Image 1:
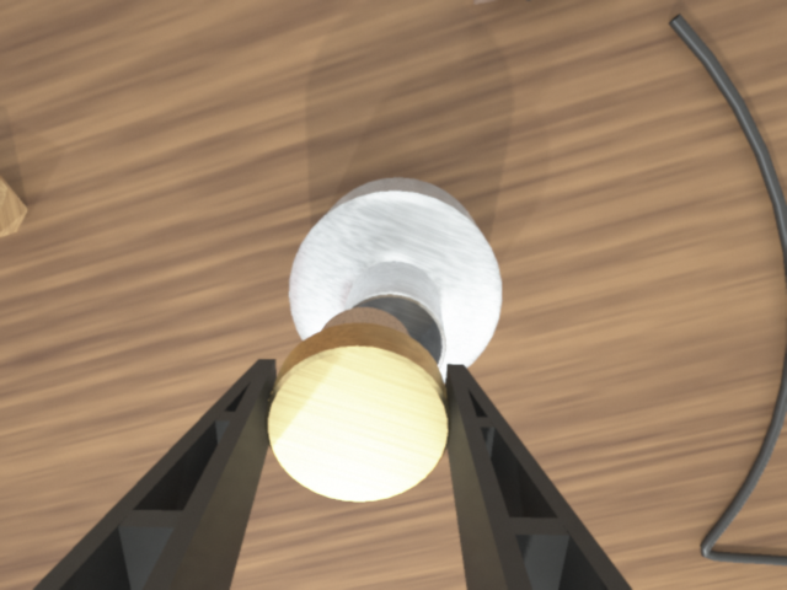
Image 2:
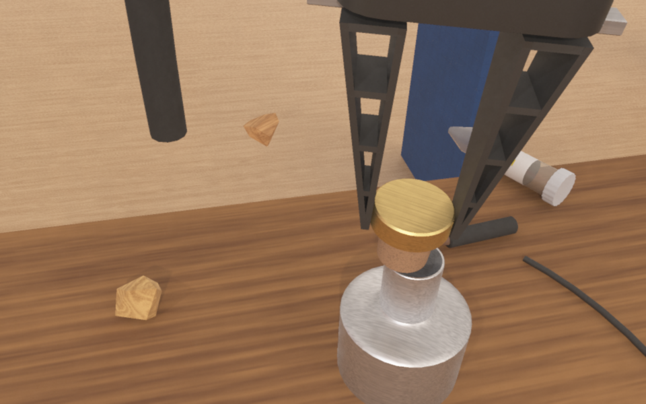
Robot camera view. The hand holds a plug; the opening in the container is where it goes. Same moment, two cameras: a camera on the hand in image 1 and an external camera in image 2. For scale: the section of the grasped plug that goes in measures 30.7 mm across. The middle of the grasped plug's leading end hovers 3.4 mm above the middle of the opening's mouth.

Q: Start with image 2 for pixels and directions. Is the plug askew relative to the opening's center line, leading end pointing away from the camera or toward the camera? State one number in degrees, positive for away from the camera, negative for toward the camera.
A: 4

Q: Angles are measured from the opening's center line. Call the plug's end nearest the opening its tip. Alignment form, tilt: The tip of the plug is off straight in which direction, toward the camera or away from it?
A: The tip is off straight by 4° away from the camera.

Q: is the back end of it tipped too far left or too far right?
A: right

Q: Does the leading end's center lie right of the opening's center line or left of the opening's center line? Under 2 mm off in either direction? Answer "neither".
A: left

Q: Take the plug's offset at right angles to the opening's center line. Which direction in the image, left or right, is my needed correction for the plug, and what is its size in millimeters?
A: Right, 7.4 mm
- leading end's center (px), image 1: (364, 351)
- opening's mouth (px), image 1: (390, 346)
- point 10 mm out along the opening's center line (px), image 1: (388, 360)
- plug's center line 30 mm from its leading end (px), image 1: (359, 411)
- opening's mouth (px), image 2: (414, 257)
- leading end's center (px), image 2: (402, 253)
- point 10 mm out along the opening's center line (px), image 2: (417, 244)
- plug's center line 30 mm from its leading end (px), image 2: (411, 215)
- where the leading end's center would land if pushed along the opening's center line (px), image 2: (401, 257)
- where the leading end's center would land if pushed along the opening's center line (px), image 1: (365, 347)

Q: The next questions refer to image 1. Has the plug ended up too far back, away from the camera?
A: Yes

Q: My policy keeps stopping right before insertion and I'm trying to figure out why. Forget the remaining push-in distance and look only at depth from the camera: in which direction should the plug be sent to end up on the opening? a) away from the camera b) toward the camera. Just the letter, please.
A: b
